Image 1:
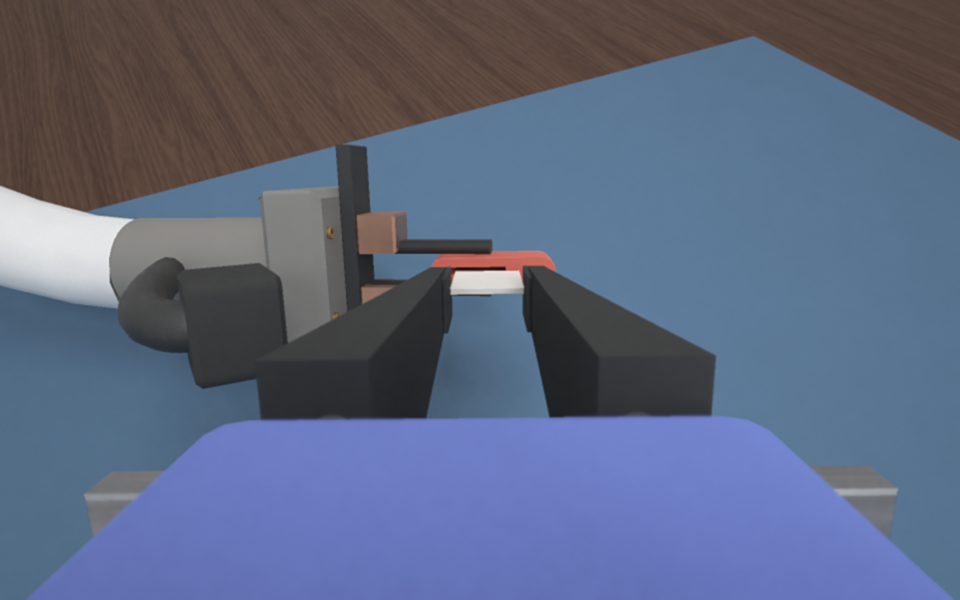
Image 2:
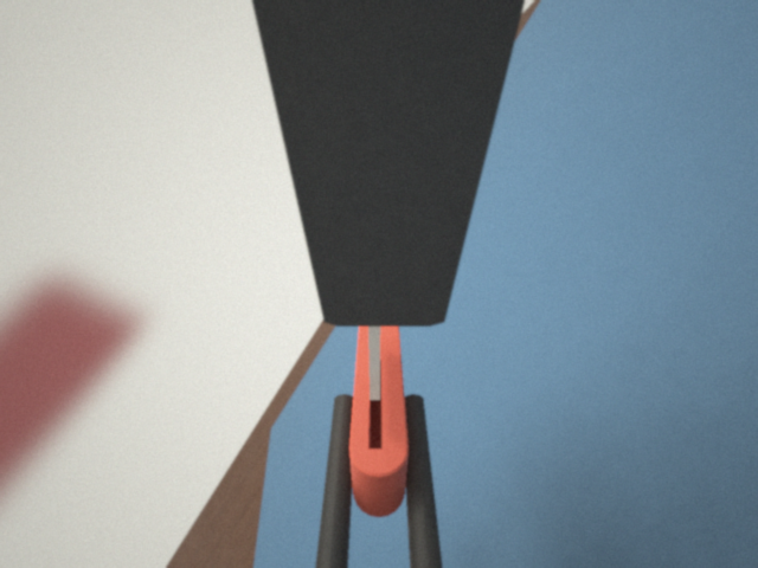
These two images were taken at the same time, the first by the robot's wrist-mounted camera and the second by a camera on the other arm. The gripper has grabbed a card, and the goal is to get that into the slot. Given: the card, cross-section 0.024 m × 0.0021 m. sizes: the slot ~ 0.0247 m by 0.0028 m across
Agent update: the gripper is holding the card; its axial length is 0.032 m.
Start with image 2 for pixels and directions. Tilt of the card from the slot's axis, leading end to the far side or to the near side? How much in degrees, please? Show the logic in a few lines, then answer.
If it were straight, the card would be seen about 46° from end-on
It's seen about 46° from end-on
Its rear end leans 46 - 46 = 0°
Answer: 0°

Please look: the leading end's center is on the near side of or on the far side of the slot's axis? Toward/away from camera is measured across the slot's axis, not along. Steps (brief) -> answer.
Leading end at (375, 357), slot at (375, 398)
Gap along the axis ≈ 8.0 mm
Pushed straight in, it lands at (375, 381)
Its miss has a component of 16.6 px to the far side
Scale that way ≈ 3.37 px/mm
Offset = 16.6 / 3.37 = 4.9 mm
Answer: far side
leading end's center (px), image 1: (487, 273)
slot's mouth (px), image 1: (474, 270)
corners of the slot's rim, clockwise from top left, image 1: (443, 267), (506, 266), (506, 273), (443, 274)
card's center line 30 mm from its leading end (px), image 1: (487, 290)
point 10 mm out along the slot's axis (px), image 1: (474, 275)
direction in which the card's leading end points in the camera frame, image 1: [0.02, -0.22, 0.98]
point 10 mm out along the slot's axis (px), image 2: (375, 367)
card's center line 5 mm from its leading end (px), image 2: (375, 341)
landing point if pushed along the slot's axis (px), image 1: (487, 270)
